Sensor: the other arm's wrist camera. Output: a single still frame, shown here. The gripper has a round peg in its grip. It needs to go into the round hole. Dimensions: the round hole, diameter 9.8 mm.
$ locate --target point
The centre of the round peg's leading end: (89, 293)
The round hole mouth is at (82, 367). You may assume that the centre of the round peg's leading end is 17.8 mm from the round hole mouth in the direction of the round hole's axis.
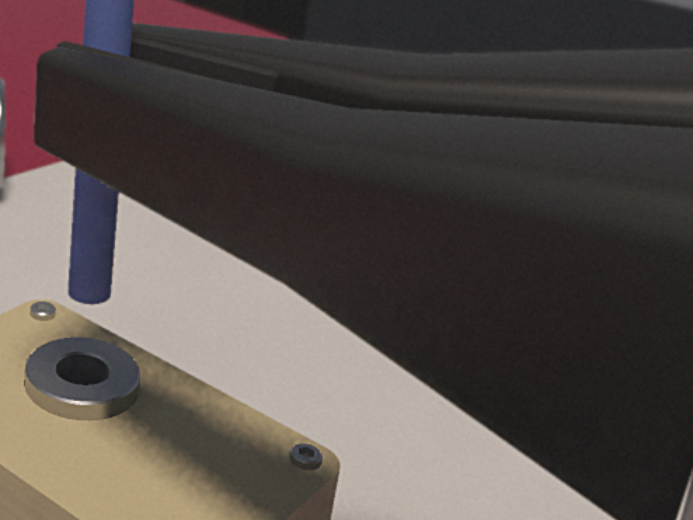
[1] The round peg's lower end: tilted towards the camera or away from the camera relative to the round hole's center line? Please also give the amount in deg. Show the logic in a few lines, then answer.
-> If it were straight, the round peg would be seen about 59° from end-on
It's seen about 59° from end-on
Its back end leans 59 - 59 = 0°
So: 0 degrees

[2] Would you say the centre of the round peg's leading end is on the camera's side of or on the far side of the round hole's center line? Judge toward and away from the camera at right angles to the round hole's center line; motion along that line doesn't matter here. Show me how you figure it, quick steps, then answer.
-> Lower end at (89, 293), round hole at (82, 367)
Gap along the axis ≈ 17.8 mm
Pushed straight in, it lands at (83, 378)
Its miss has a component of 10.8 px towards the camera
Scale that way ≈ 3.21 px/mm
Offset = 10.8 / 3.21 = 3.4 mm
So: camera's side

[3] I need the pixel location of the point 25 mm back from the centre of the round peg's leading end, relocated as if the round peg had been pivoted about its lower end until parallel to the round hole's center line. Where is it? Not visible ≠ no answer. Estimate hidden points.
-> (98, 161)
